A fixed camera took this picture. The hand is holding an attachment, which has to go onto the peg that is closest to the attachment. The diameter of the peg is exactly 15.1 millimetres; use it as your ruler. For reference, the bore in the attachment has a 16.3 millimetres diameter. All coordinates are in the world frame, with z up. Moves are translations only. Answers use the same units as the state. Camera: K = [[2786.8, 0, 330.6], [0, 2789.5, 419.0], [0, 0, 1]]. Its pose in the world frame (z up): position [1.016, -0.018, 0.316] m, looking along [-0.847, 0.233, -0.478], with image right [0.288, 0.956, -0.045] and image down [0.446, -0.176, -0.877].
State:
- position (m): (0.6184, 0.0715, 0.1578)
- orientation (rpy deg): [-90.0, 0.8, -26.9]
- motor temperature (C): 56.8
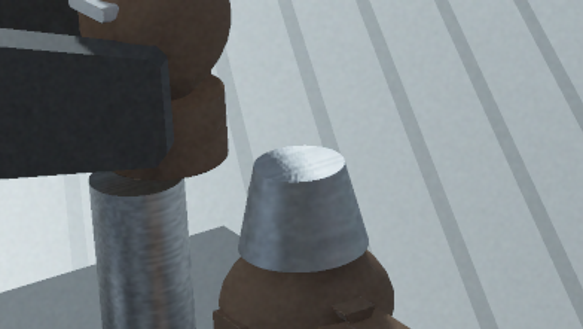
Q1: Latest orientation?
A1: [-90.0, 0.8, -26.9]
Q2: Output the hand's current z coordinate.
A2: 0.1578
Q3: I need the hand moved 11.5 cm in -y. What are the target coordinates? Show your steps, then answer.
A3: Now at (0.6184, 0.0715, 0.1578)
Move by (0.0000, -0.1150, 0.0000)
x: 0.6184 + 0.0000 = 0.6184
y: 0.0715 - 0.1150 = -0.0435
z: 0.1578 + 0.0000 = 0.1578
Answer: (0.6184, -0.0435, 0.1578)
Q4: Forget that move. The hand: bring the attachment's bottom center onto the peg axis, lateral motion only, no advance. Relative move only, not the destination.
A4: (0.0021, -0.0054, 0.0000)
